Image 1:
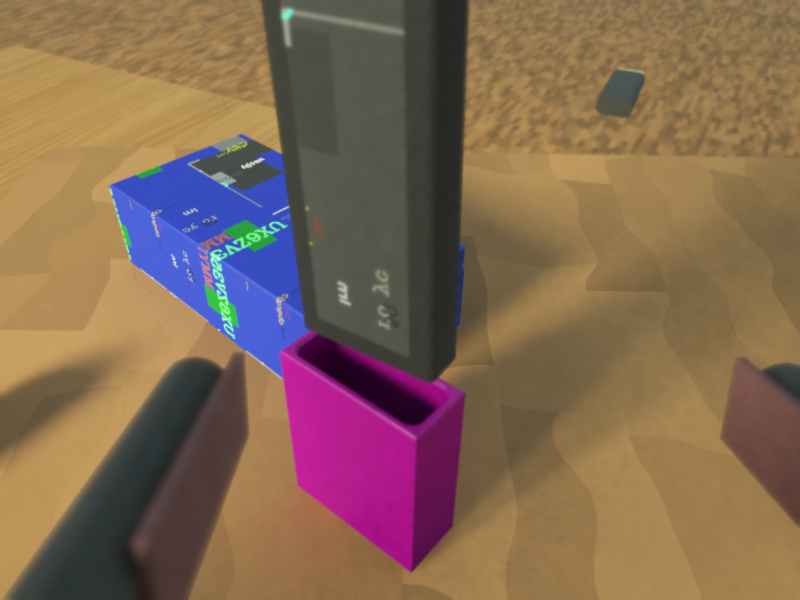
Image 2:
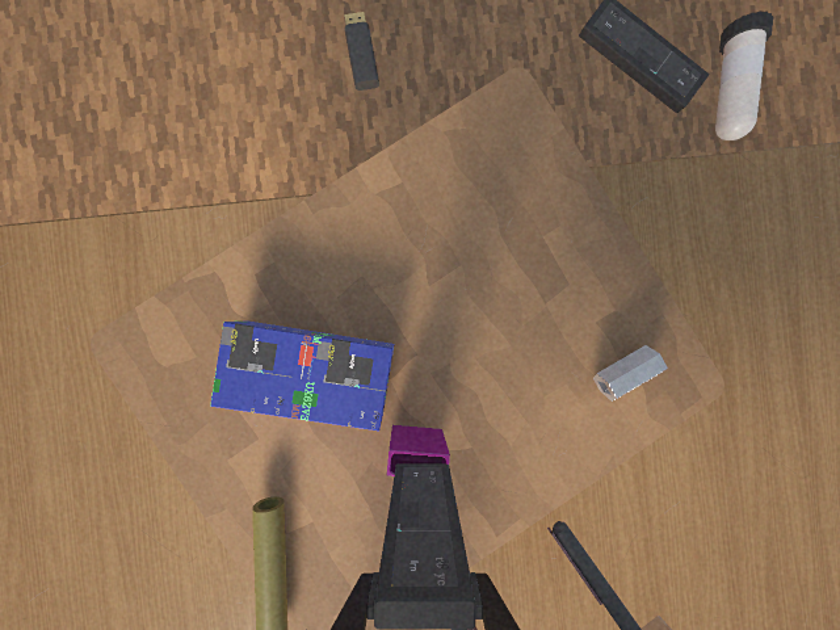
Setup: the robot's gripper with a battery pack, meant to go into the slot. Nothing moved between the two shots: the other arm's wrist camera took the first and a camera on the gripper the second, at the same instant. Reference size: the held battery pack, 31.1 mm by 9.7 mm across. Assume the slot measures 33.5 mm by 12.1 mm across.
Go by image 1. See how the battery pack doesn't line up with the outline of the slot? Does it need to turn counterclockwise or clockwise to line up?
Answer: clockwise
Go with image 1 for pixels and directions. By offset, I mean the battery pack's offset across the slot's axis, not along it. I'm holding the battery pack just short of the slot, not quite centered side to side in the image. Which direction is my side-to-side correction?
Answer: Leftward.
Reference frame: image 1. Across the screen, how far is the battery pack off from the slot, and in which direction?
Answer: 2 mm to the right
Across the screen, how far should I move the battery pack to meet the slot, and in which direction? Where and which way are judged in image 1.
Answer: 2 mm to the left
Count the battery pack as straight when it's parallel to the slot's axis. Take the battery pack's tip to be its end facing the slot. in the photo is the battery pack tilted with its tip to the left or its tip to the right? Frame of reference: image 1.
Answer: right
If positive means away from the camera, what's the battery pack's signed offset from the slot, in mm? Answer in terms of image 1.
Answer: -1 mm
